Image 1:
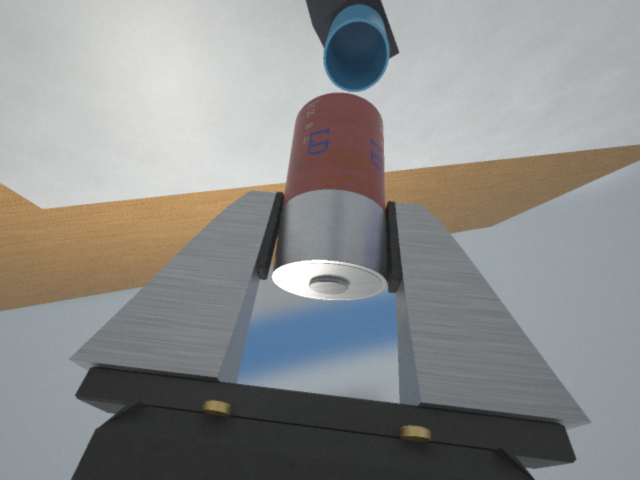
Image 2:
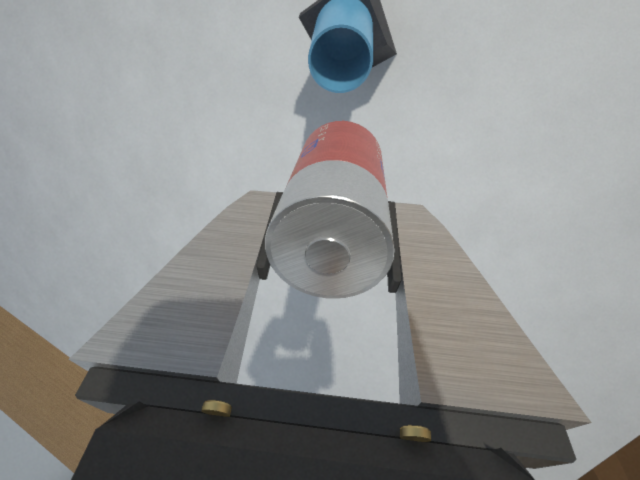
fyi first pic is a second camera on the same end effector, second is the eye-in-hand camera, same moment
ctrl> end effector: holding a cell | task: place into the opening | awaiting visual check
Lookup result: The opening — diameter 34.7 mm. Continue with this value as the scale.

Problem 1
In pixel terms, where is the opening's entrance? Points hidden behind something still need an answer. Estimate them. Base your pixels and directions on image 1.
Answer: (355, 57)

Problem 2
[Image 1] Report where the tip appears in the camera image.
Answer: (338, 130)

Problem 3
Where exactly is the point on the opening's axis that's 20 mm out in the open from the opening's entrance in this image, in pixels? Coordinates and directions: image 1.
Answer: (355, 69)

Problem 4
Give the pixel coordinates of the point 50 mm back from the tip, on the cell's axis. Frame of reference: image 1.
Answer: (330, 249)

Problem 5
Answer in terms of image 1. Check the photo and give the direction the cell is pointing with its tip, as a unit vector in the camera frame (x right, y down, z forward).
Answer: [0.08, -0.89, 0.45]

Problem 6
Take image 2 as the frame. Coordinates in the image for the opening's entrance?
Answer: (340, 61)

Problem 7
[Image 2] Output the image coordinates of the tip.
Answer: (340, 161)

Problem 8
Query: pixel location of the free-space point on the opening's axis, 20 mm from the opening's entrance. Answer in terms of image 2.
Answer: (337, 79)

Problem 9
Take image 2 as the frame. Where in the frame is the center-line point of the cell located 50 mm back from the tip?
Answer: (331, 230)

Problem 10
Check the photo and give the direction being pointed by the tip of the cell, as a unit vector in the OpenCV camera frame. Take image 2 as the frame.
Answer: [0.13, -0.59, 0.80]

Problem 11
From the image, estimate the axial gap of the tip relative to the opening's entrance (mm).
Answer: 89.1 mm

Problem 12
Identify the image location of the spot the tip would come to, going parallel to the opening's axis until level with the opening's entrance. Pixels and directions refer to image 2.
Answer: (349, 59)

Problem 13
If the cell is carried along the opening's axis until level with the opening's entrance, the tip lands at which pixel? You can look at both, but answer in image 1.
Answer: (346, 60)

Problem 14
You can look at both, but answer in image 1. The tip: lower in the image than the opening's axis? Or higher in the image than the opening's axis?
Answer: Lower

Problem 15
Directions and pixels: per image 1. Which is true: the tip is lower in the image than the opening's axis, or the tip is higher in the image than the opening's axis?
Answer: Lower

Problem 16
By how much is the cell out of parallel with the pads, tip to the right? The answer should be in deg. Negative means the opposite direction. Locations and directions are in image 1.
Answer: -1

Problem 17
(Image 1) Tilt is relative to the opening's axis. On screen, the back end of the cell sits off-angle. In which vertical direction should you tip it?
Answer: Up

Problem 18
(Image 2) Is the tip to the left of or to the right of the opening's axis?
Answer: Right

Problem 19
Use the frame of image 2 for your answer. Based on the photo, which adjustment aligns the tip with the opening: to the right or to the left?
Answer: Left
